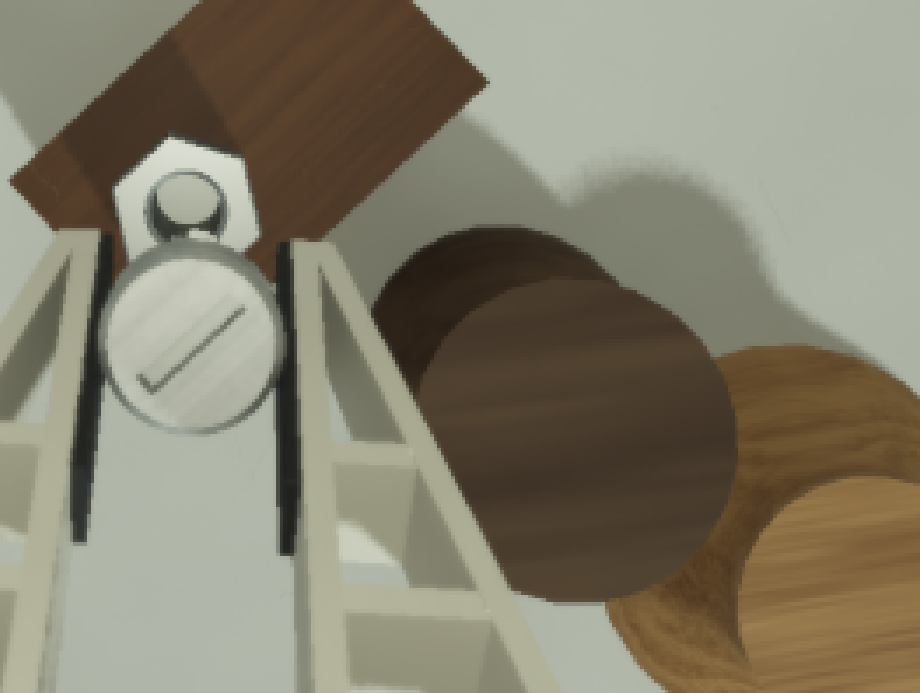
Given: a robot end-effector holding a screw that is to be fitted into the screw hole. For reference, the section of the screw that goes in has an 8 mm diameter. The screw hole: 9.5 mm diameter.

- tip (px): [194, 264]
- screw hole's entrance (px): [186, 211]
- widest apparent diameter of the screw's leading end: 70 px
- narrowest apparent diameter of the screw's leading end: 69 px
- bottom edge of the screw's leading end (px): [194, 299]
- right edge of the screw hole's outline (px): [222, 211]
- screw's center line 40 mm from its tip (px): [191, 331]
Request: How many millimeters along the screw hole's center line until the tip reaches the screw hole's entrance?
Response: Can't tell exactly from nearly end-on: roughly 27 to 48 mm. A look from the side would settle it.
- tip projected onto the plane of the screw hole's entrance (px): [196, 230]
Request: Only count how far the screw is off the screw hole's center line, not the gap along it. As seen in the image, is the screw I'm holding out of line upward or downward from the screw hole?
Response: downward
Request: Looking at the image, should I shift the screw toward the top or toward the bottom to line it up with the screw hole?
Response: Shift it toward the top of the image.
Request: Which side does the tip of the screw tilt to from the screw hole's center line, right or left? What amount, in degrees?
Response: 0 deg
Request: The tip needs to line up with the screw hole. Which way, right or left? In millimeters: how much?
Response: left, 1.3 mm
